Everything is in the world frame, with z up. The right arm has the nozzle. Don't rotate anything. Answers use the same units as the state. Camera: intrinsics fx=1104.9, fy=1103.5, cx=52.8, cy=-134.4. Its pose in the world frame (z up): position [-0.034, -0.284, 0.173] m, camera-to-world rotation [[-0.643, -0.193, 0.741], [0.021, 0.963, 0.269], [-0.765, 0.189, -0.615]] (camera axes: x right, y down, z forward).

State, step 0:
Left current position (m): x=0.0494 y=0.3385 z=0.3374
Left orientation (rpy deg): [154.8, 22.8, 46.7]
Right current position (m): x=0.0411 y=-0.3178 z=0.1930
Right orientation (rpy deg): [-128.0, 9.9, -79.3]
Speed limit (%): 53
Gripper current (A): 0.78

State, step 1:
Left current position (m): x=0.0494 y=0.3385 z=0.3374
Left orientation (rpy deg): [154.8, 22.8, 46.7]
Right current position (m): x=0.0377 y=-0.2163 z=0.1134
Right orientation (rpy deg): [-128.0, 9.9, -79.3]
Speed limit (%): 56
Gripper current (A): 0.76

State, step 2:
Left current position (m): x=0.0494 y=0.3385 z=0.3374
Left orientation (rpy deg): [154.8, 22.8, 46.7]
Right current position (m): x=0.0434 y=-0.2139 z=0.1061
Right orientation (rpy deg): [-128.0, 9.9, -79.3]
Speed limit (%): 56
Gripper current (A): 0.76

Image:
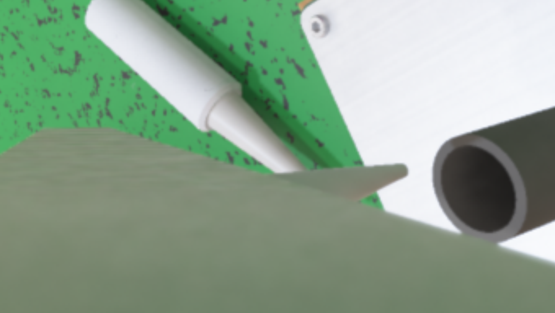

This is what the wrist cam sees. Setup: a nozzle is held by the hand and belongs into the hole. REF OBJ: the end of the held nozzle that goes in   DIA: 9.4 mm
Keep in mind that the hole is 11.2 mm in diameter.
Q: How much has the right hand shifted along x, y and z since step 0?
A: x=0.0023 y=0.1039 z=-0.0869

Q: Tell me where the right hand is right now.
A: x=0.0434 y=-0.2139 z=0.1061

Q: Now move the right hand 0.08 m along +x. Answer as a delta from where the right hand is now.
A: x=0.0800 y=0.0000 z=0.0000

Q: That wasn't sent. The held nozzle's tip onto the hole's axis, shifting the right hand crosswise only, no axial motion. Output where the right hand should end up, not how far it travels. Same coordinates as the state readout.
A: x=0.0374 y=-0.2125 z=0.1069
